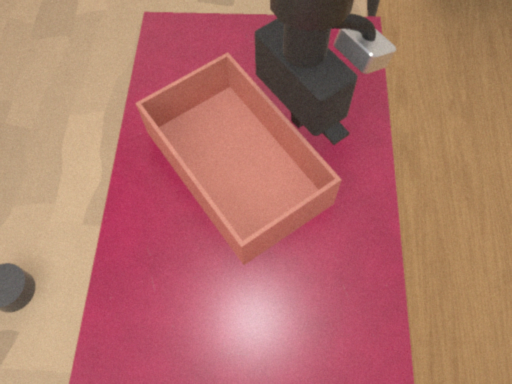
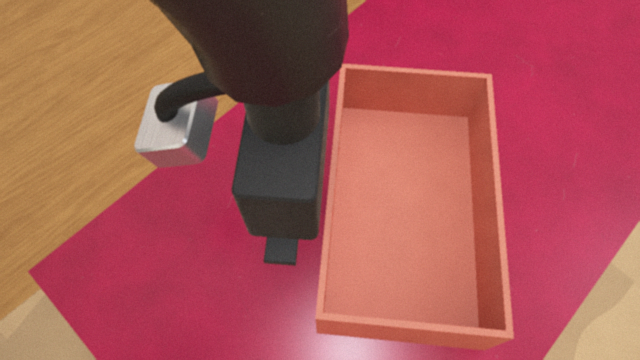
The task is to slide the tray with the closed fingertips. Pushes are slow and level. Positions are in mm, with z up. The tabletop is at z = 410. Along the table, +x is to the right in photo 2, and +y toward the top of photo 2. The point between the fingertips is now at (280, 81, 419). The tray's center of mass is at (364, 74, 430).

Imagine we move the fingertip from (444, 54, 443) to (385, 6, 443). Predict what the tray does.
It slides, and turns clockwise by about 20° (seen from above).
